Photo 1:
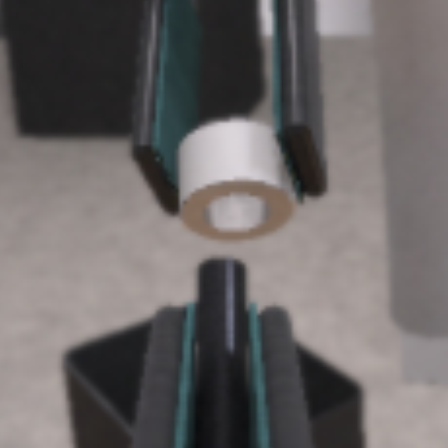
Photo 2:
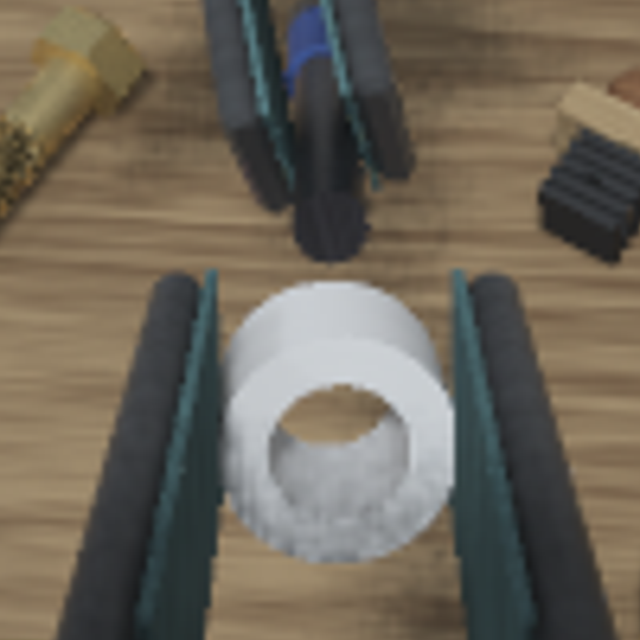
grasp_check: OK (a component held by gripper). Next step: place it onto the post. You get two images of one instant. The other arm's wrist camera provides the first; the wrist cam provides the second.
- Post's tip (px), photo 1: (222, 269)
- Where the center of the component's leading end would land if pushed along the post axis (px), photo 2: (327, 313)
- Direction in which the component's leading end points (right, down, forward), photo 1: [0.05, 0.78, -0.62]
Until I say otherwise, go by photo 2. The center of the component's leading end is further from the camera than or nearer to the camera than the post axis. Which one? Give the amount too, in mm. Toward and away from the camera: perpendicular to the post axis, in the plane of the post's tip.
Further, 7.3 mm
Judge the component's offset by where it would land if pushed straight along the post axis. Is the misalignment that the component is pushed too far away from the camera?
Yes
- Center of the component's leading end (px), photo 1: (237, 213)
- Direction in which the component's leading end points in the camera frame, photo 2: [-0.06, -0.16, 0.99]
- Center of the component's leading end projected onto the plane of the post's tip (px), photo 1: (238, 295)
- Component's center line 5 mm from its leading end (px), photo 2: (334, 417)
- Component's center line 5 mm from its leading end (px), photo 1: (235, 182)
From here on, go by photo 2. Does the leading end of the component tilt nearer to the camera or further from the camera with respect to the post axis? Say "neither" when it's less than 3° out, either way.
neither
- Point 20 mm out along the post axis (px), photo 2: (336, 337)
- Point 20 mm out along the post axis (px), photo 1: (222, 139)
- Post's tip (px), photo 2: (330, 227)
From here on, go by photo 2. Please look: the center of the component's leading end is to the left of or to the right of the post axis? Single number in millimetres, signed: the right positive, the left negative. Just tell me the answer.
-0.6
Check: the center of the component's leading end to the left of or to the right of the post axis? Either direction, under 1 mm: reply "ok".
ok
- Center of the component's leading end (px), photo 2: (330, 385)
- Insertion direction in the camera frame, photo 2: [-0.01, -0.18, 0.98]
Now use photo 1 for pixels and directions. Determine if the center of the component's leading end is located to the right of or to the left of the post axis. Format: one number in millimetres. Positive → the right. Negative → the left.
+2.0
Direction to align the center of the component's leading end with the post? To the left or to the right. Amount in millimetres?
Left, 2.0 mm
